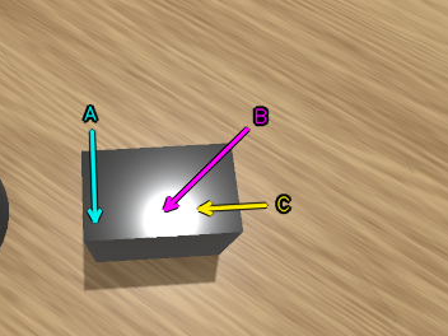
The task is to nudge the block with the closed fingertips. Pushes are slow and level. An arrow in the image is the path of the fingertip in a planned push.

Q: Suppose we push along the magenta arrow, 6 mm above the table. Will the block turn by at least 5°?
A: Yes.
